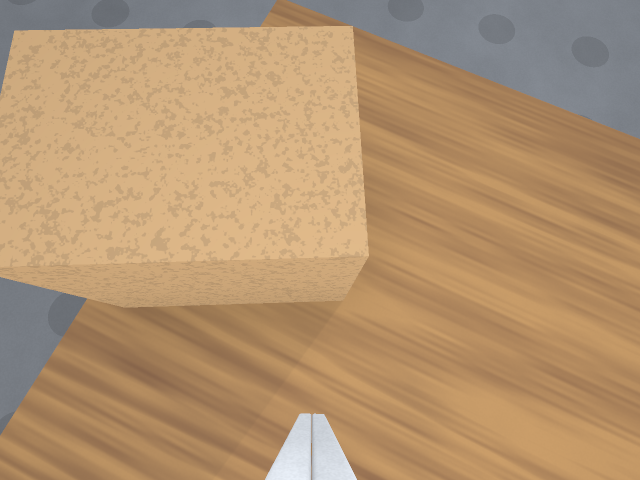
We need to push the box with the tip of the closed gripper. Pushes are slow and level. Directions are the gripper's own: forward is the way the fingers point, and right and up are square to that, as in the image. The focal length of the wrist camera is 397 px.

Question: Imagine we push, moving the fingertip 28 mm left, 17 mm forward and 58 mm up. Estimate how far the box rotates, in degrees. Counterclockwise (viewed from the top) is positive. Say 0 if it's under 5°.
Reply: 0

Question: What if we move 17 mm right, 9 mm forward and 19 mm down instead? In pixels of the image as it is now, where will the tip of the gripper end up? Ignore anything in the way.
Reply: (358, 467)

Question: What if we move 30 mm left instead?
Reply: (219, 424)
